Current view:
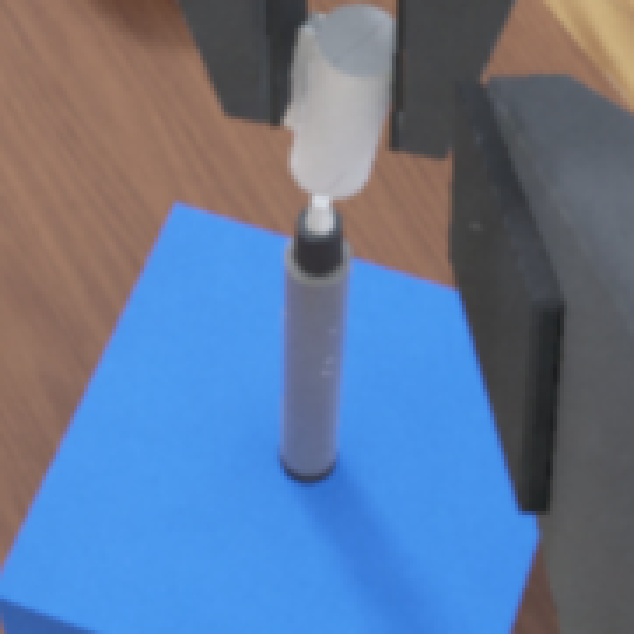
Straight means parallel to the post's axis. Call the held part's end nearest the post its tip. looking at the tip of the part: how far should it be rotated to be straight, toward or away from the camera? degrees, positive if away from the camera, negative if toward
-4°
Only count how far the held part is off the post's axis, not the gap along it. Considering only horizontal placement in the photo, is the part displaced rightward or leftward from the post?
It's displaced rightward.
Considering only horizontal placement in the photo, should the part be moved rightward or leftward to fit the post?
It should be moved leftward.
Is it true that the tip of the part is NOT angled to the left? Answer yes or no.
no
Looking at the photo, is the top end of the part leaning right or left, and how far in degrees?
Right, 5°
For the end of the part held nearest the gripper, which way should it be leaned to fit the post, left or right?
left
